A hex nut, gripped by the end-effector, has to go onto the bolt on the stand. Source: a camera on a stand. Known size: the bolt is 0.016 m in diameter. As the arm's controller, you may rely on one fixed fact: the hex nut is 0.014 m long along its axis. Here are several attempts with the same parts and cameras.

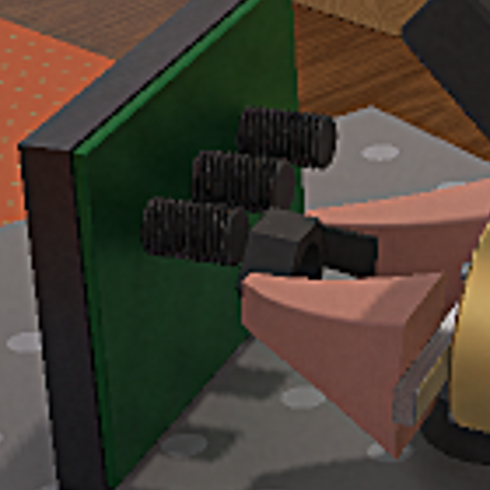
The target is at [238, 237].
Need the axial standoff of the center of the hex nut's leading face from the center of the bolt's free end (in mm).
7.2 mm

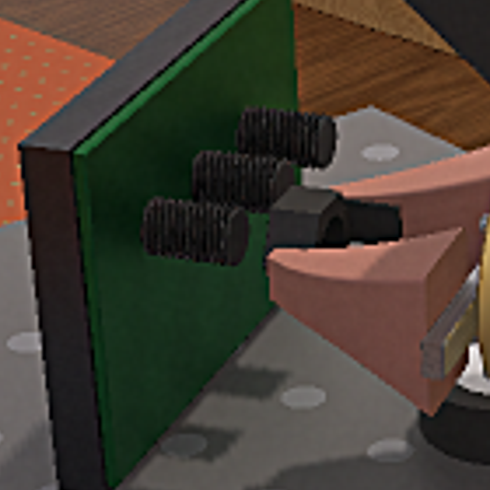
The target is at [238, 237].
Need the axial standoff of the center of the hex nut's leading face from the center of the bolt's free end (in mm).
11.9 mm

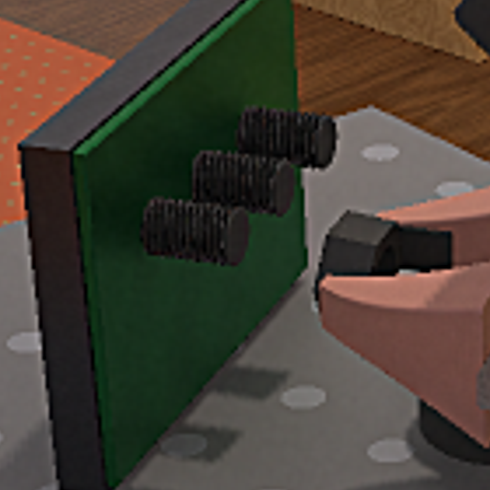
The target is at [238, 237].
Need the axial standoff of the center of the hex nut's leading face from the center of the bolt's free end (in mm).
28.5 mm

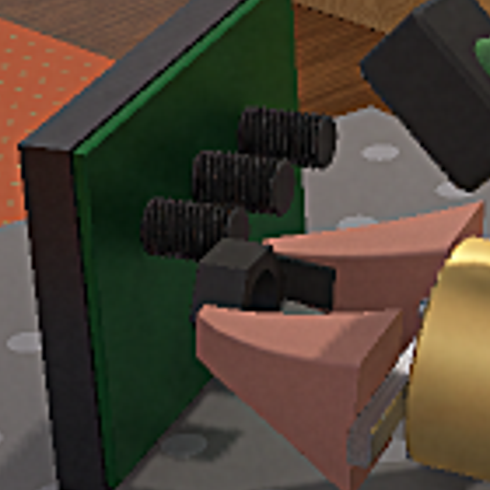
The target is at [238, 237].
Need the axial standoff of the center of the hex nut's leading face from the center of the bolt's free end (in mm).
1.2 mm

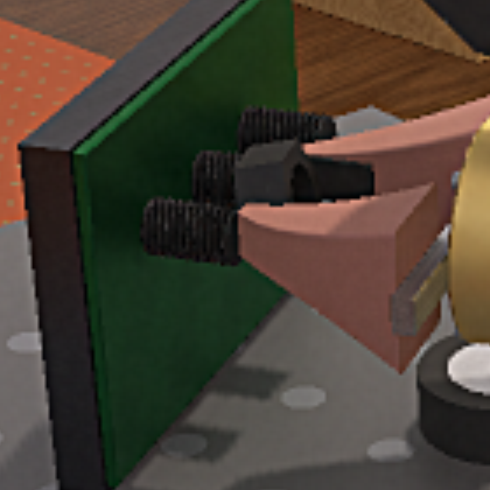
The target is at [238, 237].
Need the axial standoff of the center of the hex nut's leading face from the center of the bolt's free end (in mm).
5.3 mm

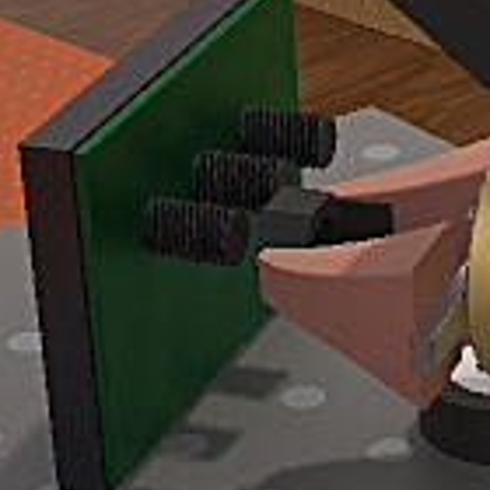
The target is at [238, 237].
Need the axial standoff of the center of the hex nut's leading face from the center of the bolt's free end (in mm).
10.2 mm
